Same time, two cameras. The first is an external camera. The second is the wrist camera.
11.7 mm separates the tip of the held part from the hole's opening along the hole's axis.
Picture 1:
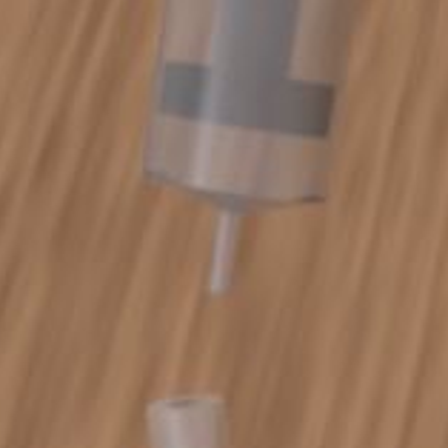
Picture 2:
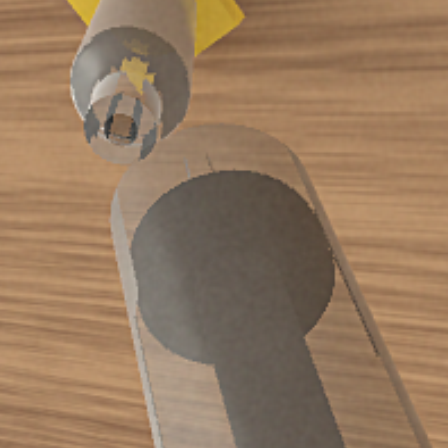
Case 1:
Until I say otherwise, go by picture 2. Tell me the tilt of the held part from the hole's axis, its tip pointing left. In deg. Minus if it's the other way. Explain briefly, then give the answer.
Tip at [196, 158]
30 mm back along its center line: [245, 308]
If it were straight, that would be at [191, 259]
The difference has a component of 62.9 px right
At about 10.13 px/mm, that's 62.9 / 10.13 = 6.2 mm
Its rear end leans asin(6.2 / 30) = 12° that way, so its tip points left
Answer: 12
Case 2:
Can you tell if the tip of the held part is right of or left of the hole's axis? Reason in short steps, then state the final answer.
Tip at [196, 158], hole at [120, 130]
Gap along the axis ≈ 11.7 mm
Pushed straight in, it lands at [197, 129]
Its miss has a component of 76.3 px right
Scale that way ≈ 8.0 px/mm
Offset = 76.3 / 8.0 = 9.5 mm
Answer: Right
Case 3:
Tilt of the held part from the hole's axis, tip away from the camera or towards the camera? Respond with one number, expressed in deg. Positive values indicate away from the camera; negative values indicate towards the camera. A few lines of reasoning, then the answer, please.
Tip at [196, 158]
30 mm back along its center line: [245, 308]
If it were straight, that would be at [191, 259]
The difference has a component of 43.3 px away from the camera
At about 9.17 px/mm, that's 43.3 / 9.17 = 4.7 mm
Its rear end leans asin(4.7 / 30) = 9° that way, so its tip points towards the camera
Answer: -9
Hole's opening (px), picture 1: [185, 403]
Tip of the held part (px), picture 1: [218, 292]
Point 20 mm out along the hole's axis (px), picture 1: [165, 237]
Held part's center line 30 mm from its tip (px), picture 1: [254, 45]
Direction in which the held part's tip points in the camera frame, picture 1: [-0.15, 0.97, 0.20]
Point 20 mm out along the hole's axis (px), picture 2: [107, 183]
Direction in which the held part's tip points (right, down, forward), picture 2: [-0.29, -0.66, 0.69]
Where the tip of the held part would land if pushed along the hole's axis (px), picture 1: [229, 386]
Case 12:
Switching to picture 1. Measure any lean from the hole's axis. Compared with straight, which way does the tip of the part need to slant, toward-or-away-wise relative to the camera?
Away from the camera
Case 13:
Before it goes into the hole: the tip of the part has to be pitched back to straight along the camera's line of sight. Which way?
Away from the lens
